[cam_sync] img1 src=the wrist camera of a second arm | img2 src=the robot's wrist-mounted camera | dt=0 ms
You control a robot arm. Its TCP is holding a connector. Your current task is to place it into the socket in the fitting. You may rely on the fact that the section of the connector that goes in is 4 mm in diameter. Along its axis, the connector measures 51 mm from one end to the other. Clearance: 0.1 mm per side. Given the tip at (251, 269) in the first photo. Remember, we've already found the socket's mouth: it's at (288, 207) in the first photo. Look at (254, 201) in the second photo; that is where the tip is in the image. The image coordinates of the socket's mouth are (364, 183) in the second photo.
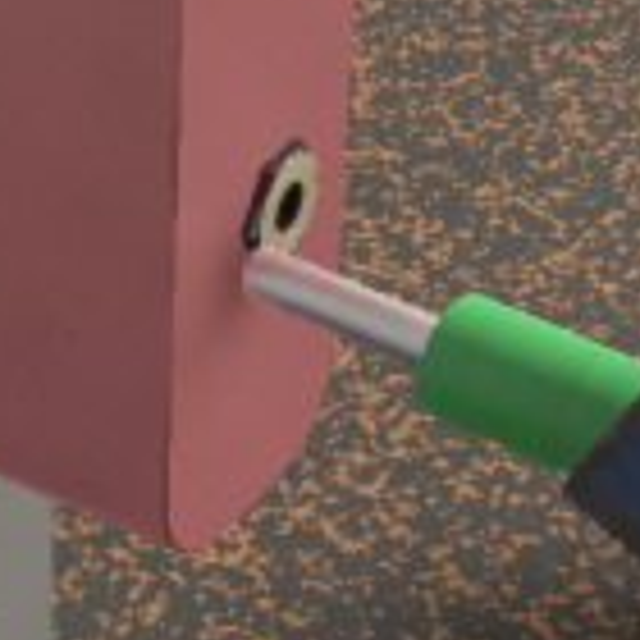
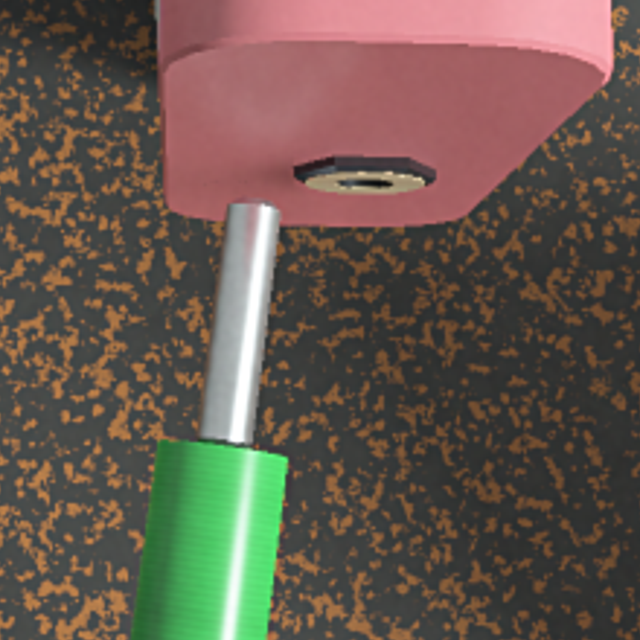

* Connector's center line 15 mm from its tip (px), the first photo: (418, 340)
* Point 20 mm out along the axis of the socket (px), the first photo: (525, 292)
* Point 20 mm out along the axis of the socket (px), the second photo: (363, 463)
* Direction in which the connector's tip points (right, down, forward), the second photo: [0.14, -0.96, 0.25]
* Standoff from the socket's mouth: 1.5 mm
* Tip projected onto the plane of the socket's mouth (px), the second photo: (255, 181)
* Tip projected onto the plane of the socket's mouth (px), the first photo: (234, 262)
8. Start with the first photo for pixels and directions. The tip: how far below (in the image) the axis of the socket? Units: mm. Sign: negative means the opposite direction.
5.3
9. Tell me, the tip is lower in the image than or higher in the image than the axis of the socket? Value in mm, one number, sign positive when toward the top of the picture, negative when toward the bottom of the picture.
-5.3
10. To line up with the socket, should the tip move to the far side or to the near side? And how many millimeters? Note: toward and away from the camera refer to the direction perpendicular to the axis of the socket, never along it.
Far side, 6.0 mm
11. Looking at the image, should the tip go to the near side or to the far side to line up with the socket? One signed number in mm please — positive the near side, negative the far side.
-6.0
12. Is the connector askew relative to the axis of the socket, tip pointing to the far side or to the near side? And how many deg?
Far side, 6.4°
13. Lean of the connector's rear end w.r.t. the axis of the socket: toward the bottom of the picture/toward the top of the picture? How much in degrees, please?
Down, 2.0°
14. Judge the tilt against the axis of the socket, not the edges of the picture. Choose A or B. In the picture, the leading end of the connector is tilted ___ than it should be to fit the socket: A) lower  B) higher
B
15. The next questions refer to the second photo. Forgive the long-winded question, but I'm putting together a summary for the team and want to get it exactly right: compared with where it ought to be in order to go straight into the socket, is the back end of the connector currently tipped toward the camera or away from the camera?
Toward
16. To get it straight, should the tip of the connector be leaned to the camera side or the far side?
Lean it 2.8° to the camera side.
